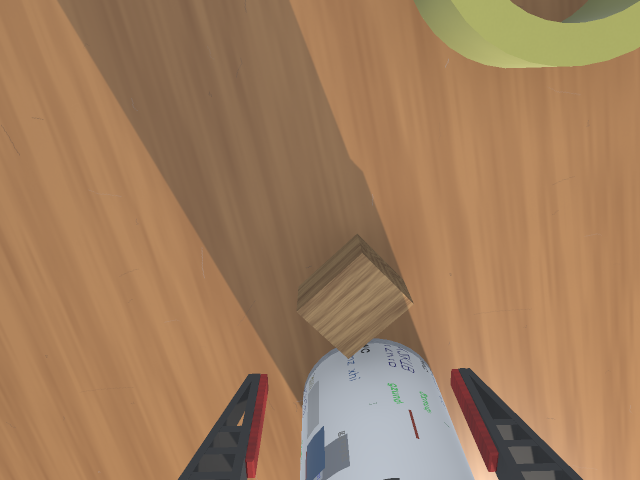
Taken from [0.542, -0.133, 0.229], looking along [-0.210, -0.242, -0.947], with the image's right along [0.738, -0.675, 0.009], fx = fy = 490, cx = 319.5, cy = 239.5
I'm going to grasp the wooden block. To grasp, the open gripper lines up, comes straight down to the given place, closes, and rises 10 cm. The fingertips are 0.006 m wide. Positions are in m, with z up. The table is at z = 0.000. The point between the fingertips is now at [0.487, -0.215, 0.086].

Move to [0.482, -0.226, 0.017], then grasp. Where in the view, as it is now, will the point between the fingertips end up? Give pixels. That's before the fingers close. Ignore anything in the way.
[354, 314]

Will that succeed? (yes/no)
no

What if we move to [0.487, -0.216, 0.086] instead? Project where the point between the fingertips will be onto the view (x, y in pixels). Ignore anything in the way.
[360, 380]

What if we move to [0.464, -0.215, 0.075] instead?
[310, 396]
